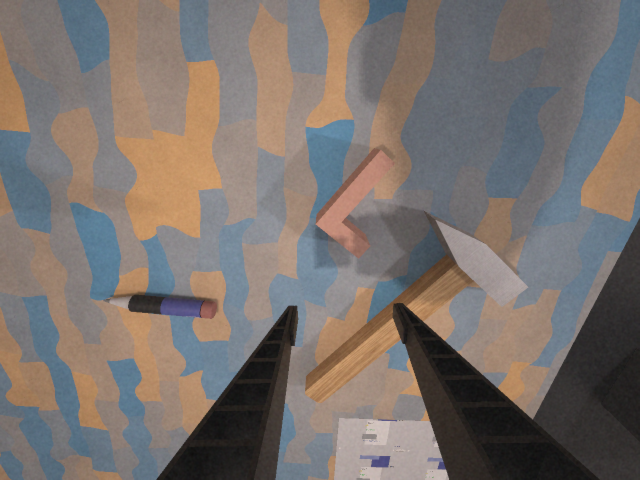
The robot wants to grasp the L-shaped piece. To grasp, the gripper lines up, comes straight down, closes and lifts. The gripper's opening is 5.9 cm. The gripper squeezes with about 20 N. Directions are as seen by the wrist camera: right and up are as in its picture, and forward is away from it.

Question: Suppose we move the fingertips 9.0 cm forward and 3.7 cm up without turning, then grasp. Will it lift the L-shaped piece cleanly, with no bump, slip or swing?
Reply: No

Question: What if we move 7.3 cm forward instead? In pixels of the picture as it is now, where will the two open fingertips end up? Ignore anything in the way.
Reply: (304, 290) and (370, 289)

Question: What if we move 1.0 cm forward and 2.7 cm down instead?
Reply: (299, 349) and (388, 347)
